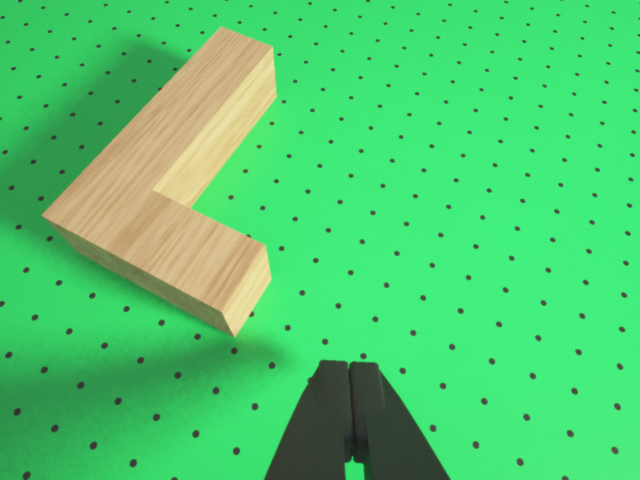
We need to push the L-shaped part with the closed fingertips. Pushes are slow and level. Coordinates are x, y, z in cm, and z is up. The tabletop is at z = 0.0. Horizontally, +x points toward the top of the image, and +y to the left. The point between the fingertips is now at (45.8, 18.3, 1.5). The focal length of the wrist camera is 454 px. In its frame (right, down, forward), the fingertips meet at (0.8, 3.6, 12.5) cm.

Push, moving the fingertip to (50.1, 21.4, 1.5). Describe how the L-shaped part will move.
It slides along with almost no turn.
